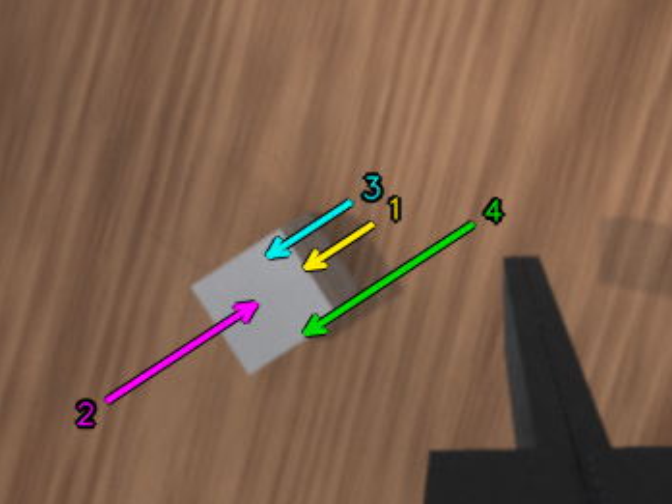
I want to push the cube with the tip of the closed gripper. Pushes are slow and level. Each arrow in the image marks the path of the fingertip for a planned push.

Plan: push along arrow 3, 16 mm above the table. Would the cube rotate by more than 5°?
Yes
